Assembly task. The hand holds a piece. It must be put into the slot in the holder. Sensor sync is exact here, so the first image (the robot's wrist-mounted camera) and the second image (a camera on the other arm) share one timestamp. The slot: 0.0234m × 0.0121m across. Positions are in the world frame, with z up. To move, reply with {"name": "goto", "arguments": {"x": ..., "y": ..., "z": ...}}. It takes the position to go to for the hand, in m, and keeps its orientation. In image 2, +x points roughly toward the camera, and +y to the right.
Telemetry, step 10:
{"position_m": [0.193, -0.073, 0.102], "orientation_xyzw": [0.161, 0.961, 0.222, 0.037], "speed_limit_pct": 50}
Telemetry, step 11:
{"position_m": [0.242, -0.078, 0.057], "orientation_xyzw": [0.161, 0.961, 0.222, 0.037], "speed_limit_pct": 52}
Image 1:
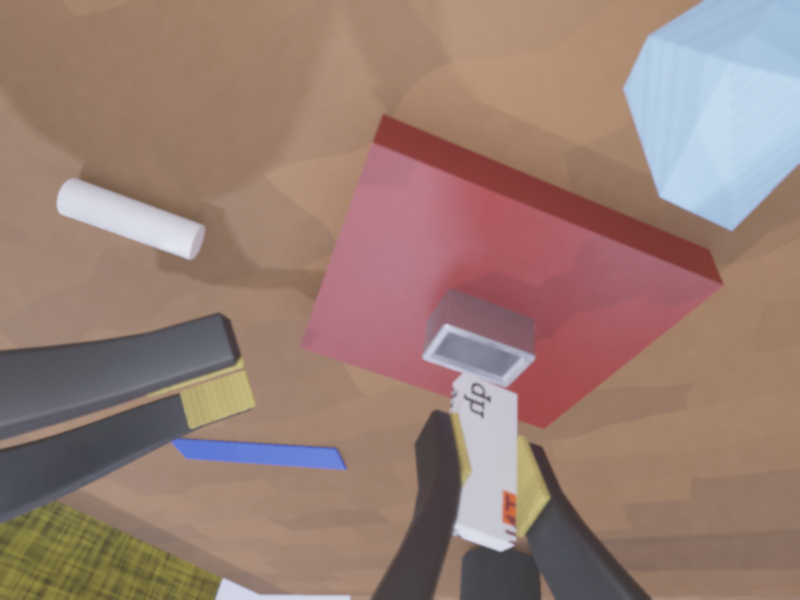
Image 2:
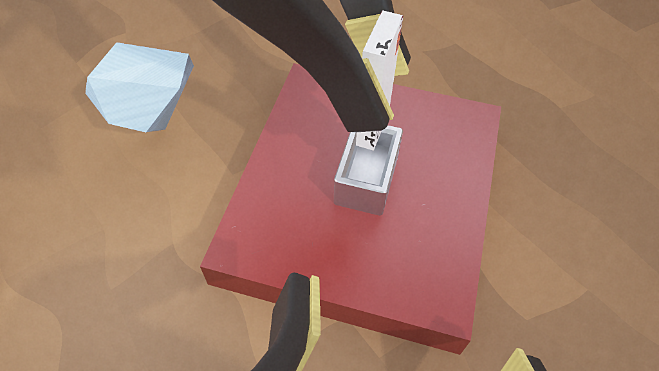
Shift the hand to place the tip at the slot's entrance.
{"name": "goto", "arguments": {"x": 0.245, "y": -0.078, "z": 0.047}}
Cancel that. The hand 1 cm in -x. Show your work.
Now at [0.242, -0.078, 0.057]
Move by [-0.010, 0.000, 0.000]
x: 0.242 - 0.010 = 0.232
y: -0.078 + 0.000 = -0.078
z: 0.057 + 0.000 = 0.057
So: {"name": "goto", "arguments": {"x": 0.232, "y": -0.078, "z": 0.057}}
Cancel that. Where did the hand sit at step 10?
[0.193, -0.073, 0.102]
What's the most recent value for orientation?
[0.161, 0.961, 0.222, 0.037]
